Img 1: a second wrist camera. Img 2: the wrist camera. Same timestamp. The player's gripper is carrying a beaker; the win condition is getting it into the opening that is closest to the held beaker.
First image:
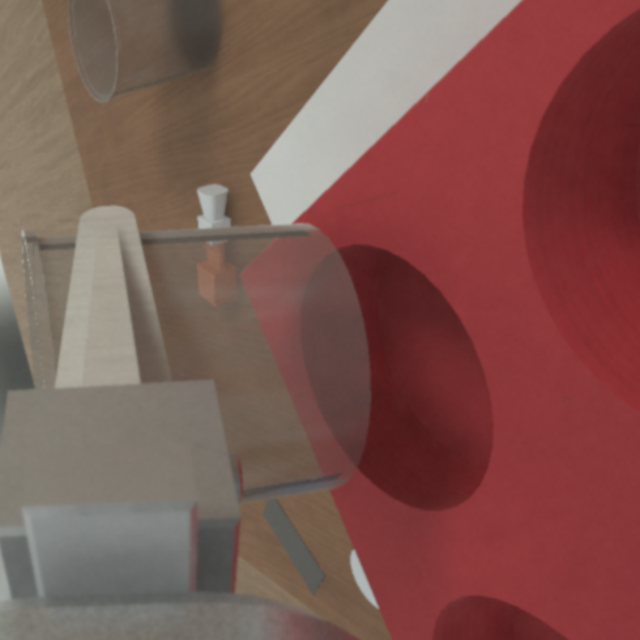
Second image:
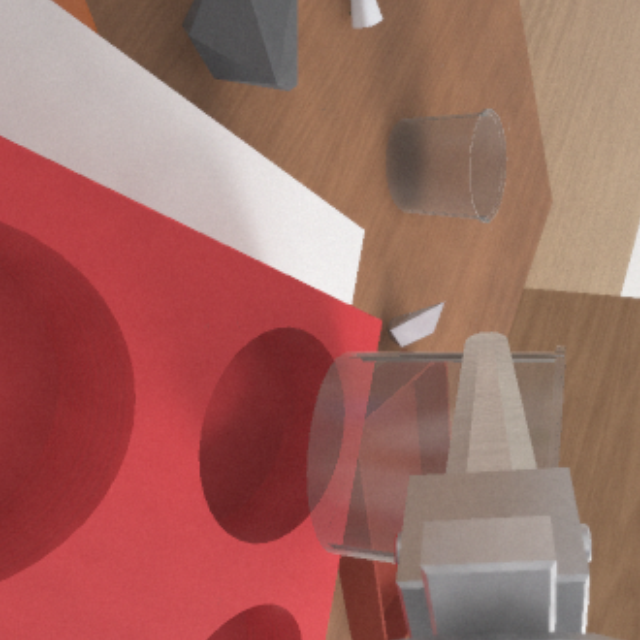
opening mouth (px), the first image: [381, 378]
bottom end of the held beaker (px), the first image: [308, 356]
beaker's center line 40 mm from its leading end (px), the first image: [92, 379]
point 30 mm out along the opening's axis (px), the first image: [240, 428]
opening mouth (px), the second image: [283, 437]
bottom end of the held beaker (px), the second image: [347, 452]
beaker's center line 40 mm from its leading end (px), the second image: [512, 465]
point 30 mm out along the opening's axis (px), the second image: [394, 461]
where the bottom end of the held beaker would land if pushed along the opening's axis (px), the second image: [303, 443]
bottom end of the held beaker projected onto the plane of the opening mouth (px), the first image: [367, 336]
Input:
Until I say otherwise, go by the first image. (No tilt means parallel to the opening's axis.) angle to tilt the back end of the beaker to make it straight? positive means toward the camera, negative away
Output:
+7°
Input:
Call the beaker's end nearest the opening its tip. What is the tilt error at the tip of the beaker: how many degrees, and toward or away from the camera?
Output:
7° toward the camera
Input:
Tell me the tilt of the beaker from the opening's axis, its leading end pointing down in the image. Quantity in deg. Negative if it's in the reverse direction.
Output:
+12
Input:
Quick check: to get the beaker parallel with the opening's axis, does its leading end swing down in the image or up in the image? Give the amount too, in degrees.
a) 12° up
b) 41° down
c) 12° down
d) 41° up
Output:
a
